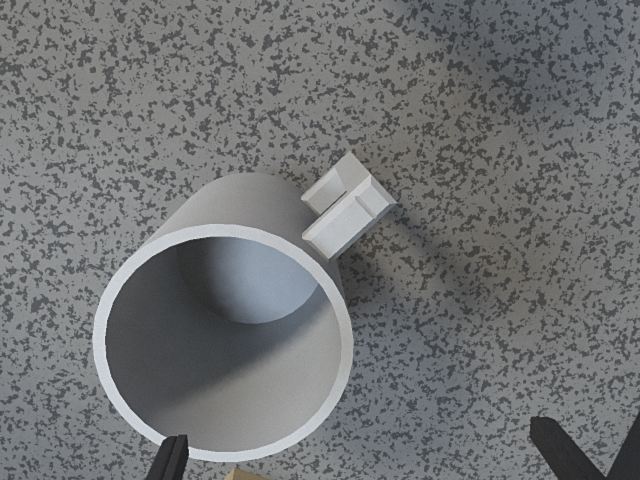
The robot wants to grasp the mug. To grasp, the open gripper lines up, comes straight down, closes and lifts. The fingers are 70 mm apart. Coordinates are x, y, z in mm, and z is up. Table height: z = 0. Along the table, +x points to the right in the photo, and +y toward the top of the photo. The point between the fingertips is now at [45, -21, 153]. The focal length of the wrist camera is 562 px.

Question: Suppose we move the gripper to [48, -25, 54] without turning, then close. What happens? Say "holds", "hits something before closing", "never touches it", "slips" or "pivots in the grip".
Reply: holds

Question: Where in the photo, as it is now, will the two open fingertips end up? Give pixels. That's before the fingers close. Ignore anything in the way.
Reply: [247, 294] and [432, 286]

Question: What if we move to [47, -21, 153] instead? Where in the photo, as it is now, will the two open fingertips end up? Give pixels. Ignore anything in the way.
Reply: [200, 443] and [540, 425]

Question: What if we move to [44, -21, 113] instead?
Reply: [214, 355] and [470, 342]

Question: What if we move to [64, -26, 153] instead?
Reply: [284, 460] and [618, 442]

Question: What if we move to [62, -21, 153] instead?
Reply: [273, 441] and [610, 424]
